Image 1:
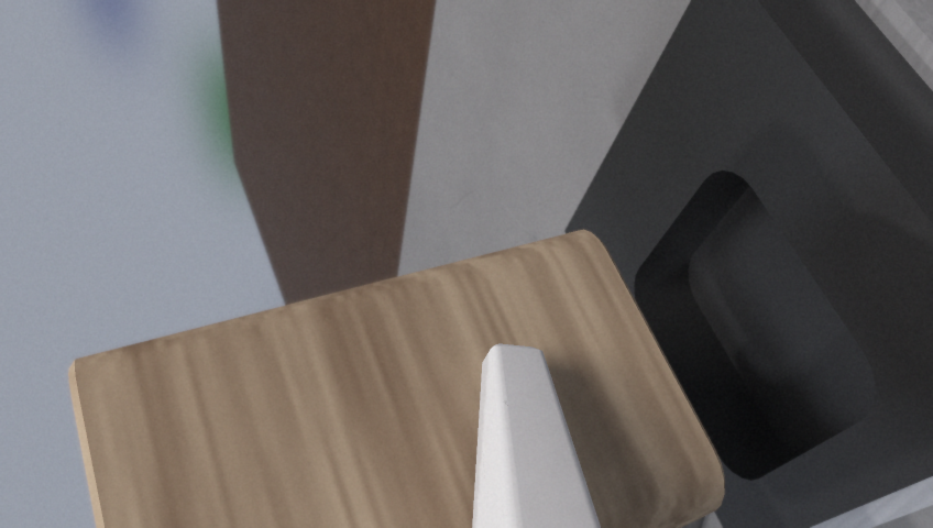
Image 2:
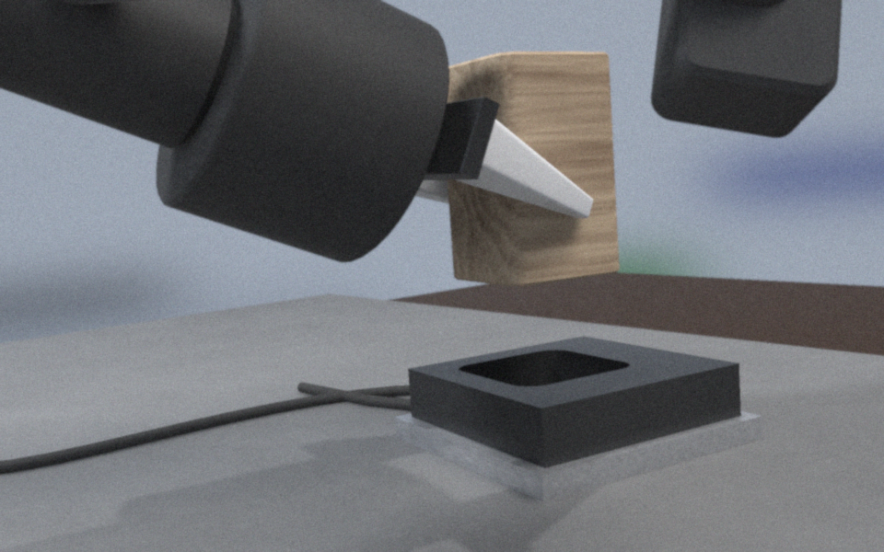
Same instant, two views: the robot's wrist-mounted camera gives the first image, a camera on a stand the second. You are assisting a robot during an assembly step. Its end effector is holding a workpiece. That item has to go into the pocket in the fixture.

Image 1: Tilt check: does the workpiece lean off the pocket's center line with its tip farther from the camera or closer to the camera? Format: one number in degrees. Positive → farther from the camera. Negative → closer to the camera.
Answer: 0

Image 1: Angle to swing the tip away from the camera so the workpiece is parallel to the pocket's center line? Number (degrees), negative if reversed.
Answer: 0

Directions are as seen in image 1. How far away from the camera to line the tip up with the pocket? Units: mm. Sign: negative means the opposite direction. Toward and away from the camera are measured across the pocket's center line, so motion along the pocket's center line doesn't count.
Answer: 7.3

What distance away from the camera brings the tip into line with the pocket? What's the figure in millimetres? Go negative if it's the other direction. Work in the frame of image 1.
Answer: 7.3

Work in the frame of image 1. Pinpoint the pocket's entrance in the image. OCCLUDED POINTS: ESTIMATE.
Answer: (732, 332)

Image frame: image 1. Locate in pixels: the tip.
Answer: (604, 399)

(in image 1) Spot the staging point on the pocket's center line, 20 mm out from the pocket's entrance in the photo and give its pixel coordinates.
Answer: (645, 361)

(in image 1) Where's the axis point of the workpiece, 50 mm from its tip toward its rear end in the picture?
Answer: (305, 503)

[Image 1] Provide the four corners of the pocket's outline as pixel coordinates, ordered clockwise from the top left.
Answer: (726, 150), (896, 400), (737, 490), (624, 287)

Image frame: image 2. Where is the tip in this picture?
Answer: (534, 275)

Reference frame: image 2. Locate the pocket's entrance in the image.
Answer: (542, 366)

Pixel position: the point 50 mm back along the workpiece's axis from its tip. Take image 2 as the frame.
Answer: (526, 131)

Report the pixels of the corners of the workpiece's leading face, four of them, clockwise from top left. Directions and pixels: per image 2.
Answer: (450, 278), (549, 265), (623, 272), (517, 287)

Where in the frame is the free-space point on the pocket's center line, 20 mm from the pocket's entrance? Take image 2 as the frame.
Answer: (539, 311)

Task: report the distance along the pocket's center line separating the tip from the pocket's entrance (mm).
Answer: 34.1 mm

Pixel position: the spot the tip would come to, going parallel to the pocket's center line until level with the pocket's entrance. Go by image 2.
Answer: (540, 371)

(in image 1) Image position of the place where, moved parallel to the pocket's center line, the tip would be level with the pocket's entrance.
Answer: (764, 343)
